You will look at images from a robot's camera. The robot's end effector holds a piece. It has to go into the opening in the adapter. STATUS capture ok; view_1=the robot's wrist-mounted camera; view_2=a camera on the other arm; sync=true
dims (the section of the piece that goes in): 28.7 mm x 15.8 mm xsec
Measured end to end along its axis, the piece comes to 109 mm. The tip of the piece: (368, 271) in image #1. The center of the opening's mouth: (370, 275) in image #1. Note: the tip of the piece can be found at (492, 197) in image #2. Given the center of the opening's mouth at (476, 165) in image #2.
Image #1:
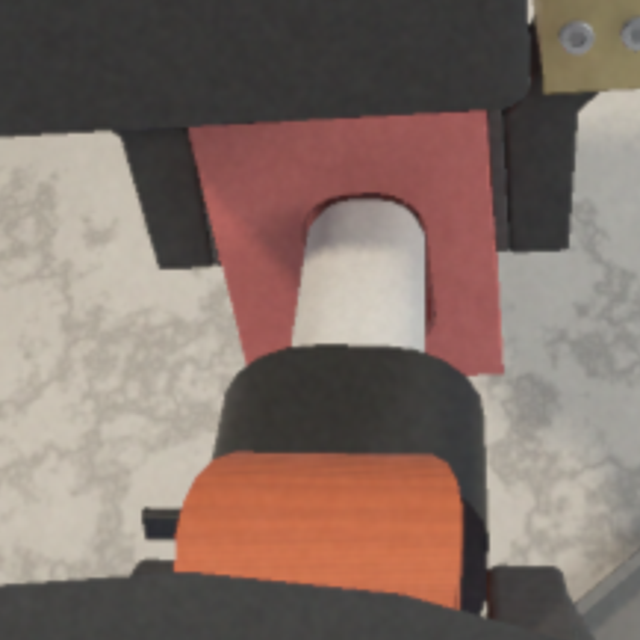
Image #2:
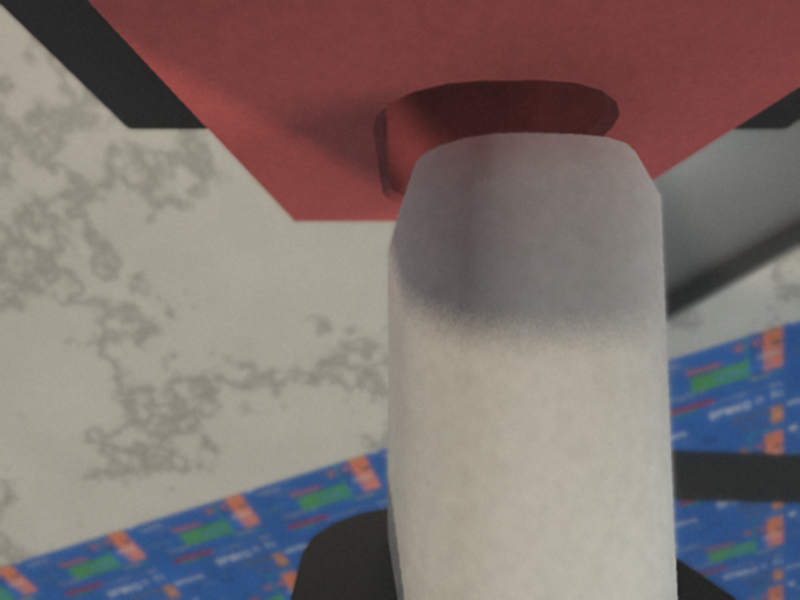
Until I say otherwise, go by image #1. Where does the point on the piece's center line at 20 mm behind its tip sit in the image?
(359, 383)
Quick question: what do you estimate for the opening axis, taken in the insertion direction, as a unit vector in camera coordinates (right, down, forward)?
[0.02, -0.55, 0.84]
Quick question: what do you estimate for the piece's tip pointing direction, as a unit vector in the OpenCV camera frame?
[0.02, -0.55, 0.84]
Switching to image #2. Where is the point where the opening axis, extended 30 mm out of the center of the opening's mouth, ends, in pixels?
(481, 507)
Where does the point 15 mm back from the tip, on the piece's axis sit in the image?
(495, 386)
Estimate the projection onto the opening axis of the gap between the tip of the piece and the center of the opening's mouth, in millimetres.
4.2
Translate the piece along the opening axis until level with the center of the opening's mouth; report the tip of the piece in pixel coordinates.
(491, 145)
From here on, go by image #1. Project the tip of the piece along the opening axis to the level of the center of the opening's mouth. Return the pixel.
(370, 250)
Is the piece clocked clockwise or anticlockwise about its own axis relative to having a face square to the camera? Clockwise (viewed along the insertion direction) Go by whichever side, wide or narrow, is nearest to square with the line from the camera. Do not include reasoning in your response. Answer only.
anticlockwise
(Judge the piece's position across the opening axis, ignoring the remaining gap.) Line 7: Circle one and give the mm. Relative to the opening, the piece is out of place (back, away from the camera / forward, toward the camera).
Forward, toward the camera, 4.8 mm
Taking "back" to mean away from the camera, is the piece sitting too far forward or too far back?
too far forward
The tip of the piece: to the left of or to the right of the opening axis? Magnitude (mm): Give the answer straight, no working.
0.3 mm left
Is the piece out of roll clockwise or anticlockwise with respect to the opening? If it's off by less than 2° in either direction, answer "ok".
clockwise
